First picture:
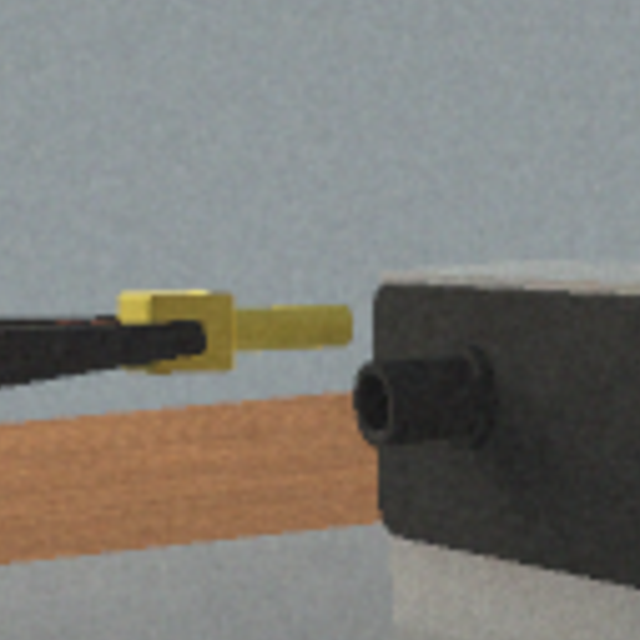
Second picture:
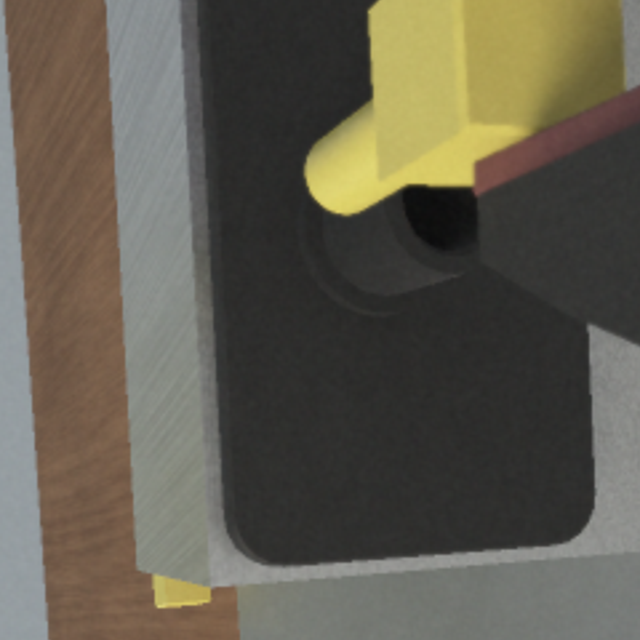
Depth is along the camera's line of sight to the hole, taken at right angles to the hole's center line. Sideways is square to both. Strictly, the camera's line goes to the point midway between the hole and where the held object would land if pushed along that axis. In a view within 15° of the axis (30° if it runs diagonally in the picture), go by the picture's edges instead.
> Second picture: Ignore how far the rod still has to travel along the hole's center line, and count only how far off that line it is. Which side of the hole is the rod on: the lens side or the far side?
the lens side

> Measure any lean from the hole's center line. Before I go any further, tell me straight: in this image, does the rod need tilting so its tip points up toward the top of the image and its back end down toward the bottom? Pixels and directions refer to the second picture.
Yes

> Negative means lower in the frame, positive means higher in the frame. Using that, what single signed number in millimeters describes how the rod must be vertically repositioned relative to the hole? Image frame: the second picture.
-7 mm
